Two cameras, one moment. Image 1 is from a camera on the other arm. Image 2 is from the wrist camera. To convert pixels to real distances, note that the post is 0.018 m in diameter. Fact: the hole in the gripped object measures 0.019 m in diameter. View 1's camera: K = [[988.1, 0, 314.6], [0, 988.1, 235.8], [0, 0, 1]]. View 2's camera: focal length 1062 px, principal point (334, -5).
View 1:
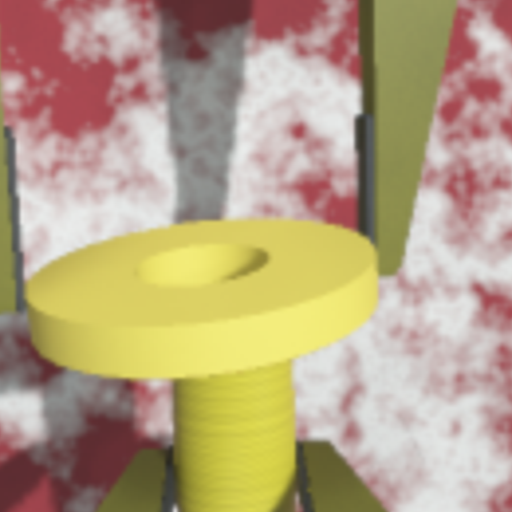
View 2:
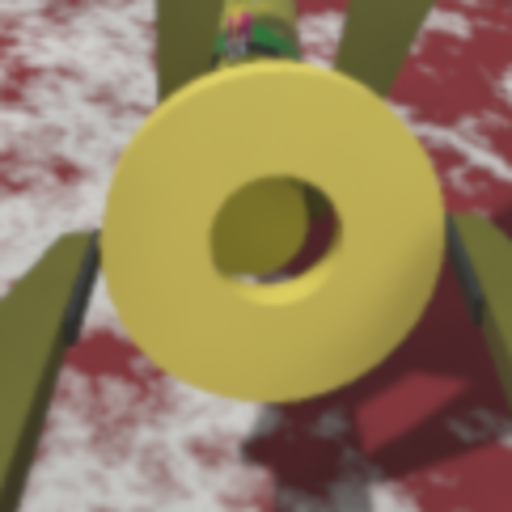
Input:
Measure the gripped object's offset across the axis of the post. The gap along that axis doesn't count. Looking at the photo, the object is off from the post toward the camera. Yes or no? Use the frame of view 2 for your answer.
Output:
Yes
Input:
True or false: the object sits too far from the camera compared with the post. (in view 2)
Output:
False
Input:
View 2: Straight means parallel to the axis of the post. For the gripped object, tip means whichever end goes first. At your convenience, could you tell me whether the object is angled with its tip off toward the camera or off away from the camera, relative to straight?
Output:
Away
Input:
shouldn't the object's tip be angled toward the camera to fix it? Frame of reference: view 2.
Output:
yes
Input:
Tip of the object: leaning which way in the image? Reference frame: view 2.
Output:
Left
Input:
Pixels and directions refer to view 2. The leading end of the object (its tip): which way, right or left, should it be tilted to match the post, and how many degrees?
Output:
Right, 5°
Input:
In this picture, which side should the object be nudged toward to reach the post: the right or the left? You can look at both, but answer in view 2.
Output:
It should be nudged toward the left.
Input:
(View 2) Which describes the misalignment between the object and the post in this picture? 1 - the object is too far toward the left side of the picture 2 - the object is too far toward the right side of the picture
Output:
2
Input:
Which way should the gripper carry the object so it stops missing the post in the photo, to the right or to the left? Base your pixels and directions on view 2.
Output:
It should carry it to the left.
